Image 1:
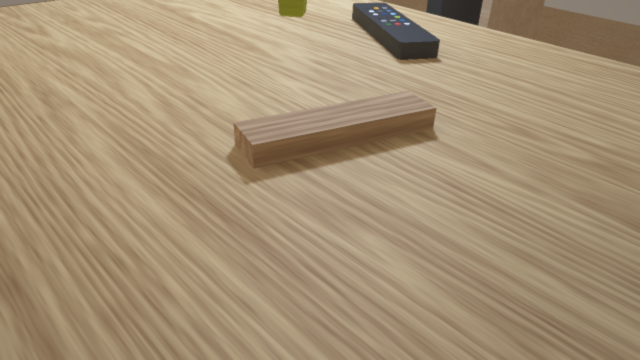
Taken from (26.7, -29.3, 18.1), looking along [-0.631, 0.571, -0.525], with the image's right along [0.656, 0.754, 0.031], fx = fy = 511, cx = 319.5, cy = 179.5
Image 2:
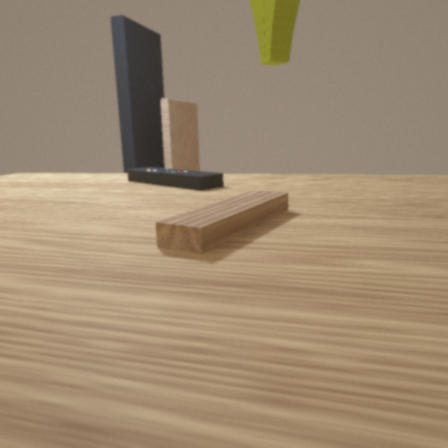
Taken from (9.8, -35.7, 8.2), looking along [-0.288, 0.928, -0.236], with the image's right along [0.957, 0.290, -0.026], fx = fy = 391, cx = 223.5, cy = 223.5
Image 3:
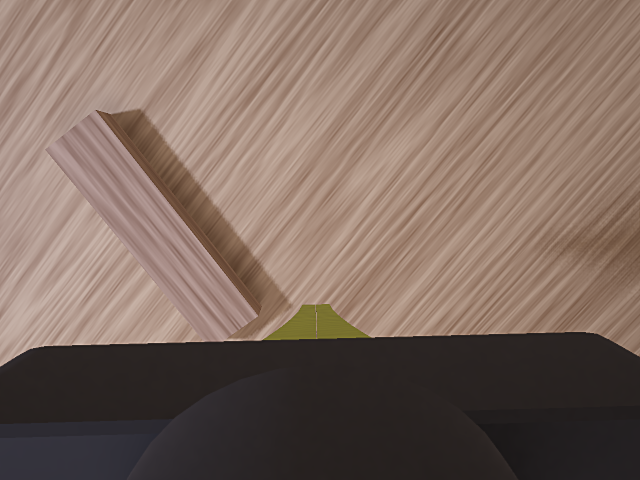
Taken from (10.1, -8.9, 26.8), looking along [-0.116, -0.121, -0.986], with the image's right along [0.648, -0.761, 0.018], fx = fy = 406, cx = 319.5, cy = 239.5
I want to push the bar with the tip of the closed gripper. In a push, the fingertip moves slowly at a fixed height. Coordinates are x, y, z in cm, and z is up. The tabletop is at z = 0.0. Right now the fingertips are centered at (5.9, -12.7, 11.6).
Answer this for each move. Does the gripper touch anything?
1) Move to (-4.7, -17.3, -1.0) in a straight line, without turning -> Yes
